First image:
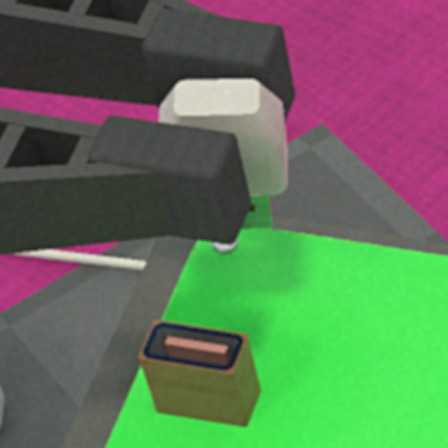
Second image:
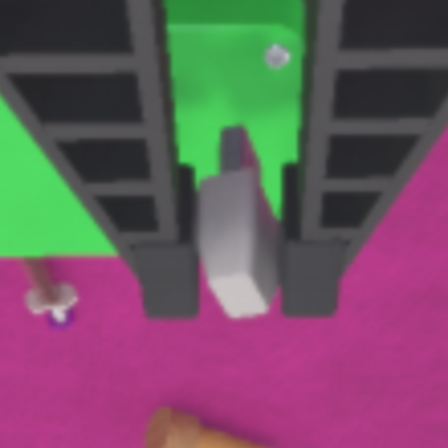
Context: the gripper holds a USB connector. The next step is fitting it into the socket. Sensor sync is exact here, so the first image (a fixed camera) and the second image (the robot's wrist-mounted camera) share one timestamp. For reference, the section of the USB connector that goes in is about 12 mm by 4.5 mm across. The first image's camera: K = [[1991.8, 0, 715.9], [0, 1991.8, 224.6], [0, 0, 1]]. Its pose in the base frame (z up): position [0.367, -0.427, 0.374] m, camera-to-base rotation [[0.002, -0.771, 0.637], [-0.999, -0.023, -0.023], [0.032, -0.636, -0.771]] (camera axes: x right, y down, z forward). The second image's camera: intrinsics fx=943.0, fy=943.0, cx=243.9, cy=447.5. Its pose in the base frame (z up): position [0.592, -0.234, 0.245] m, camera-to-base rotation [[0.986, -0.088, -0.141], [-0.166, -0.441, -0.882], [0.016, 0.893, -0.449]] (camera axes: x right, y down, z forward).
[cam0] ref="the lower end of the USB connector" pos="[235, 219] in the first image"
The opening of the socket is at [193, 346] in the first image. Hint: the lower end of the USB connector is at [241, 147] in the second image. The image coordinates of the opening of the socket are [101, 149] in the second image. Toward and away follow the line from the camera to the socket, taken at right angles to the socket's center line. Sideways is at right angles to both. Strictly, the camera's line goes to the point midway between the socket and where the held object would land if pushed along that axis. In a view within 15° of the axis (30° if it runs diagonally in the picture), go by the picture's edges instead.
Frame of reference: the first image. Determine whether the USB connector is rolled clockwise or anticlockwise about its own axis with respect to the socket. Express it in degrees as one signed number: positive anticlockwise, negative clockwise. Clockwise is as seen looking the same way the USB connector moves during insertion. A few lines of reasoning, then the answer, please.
Across its leading end, its midline runs from [197, 220] to [273, 217]
Matched to the socket, that would run from [199, 211] to [271, 226]
So it's rolled about 17° anticlockwise
=> 17

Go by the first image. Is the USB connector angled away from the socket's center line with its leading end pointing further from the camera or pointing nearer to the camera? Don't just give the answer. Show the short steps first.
If it were straight, the USB connector would be seen about 41° from end-on
It's seen about 38° from end-on
Its tail end leans 41 - 38 = 3° nearer to the camera, so its leading end points further from the camera
=> Further

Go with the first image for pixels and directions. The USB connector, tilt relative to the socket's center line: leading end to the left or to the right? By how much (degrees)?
Left, 3°

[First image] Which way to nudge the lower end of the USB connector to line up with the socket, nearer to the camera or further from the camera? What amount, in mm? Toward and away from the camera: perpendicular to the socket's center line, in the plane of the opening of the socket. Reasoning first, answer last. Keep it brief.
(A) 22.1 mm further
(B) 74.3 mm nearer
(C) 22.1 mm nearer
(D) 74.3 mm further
The first image: leading end at [235, 219], socket at [193, 346]
The second image: leading end at [241, 147], socket at [101, 149]
Let g be the gap along the axis, d the offset away from the first image's camera, and s the offset to the right in the first image
s ≈ 11.2 mm
In the first image it looks 18.0 mm out along the axis: 0.61 g + 0.79 d - 0.02 s = 18.0
In the second image it looks -3.1 mm out along the axis: 0.72 g - 0.45 d + 0.53 s = -3.1
Solving: g = 1.3 mm, d = 22.1 mm
=> C

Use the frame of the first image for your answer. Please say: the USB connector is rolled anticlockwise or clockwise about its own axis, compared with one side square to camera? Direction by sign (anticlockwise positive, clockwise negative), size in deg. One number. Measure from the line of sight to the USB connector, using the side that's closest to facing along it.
-8

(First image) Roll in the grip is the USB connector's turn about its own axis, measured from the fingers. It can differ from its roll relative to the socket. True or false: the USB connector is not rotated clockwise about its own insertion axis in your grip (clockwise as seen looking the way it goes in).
True
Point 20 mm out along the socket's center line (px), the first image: [170, 266]
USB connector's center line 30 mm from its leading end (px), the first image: [217, 98]
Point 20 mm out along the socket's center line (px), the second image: [95, 239]
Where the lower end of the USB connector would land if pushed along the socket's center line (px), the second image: [241, 142]
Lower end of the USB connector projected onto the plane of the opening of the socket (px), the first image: [236, 224]
